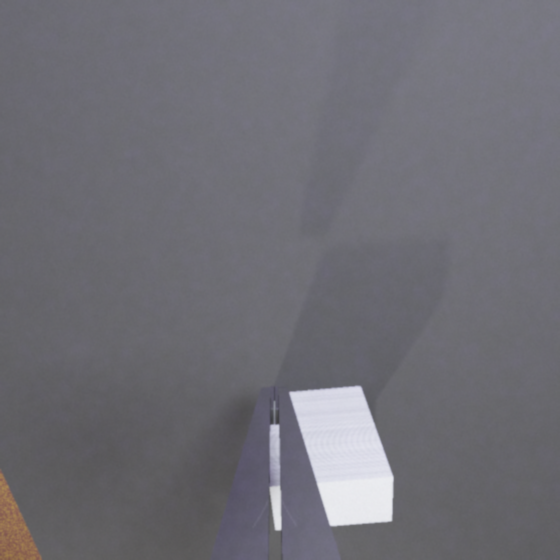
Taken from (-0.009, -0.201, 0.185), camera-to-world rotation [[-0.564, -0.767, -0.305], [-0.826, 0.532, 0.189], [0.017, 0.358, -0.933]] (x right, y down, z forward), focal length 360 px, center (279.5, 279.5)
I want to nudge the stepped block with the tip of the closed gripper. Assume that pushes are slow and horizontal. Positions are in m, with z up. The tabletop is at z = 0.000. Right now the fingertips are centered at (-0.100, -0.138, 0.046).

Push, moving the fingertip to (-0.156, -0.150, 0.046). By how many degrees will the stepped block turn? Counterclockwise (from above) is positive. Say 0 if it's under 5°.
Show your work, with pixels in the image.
The push goes from (274, 393) to (355, 455).
In the image, it goes mostly right.
The center of mass is at (322, 454). Projected to the push's height, it's at (327, 485).
The push's line passes above the center of mass.
Pushing right, above the center of mass, turns it clockwise.
Answer: -16

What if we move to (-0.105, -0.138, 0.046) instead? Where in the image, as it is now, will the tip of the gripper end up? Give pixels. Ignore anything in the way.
(280, 400)

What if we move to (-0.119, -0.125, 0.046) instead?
(273, 431)

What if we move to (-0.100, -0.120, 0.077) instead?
(236, 465)

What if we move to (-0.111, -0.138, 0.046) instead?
(287, 408)
